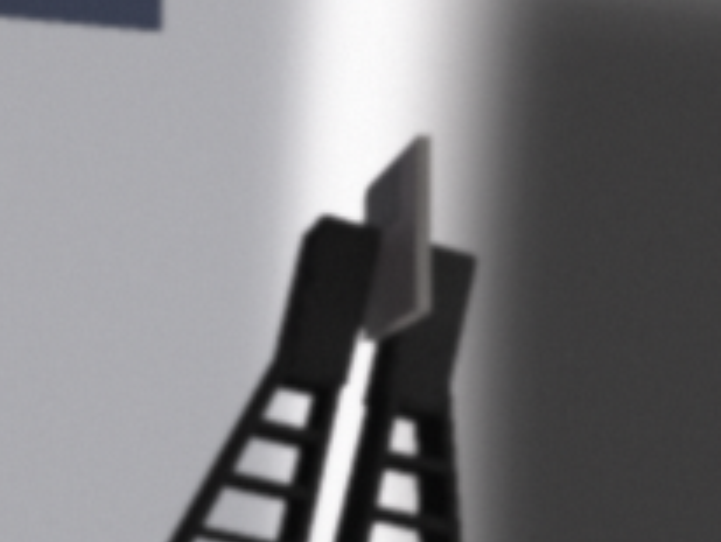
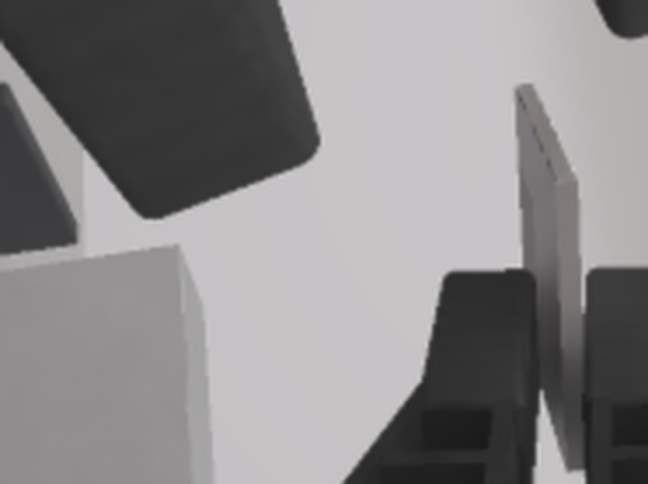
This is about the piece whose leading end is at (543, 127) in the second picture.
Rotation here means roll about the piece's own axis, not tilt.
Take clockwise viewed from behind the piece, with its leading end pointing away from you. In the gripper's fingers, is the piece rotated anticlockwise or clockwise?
clockwise

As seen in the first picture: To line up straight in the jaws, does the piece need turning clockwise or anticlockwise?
clockwise

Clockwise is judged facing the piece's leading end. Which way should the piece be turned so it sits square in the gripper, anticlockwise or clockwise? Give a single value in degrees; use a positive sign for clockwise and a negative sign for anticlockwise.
12

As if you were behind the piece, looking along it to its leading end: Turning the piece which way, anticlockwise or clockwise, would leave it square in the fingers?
anticlockwise
